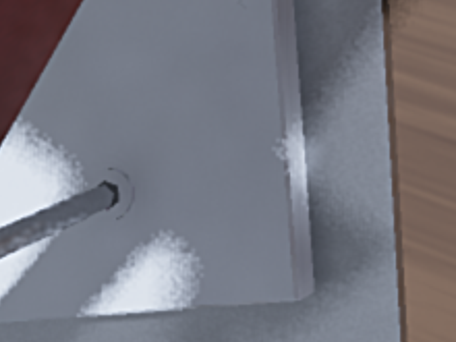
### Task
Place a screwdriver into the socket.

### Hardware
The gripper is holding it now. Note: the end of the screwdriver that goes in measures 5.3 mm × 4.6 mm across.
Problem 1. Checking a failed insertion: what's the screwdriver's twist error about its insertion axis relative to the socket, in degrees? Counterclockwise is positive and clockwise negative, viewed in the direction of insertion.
-21°
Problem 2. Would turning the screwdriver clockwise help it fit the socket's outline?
No.
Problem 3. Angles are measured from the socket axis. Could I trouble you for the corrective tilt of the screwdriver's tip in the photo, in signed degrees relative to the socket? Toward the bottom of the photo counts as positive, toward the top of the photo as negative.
+4°
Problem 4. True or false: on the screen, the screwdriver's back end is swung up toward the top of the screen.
False
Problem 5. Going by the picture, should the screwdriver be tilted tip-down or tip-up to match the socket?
tip-down
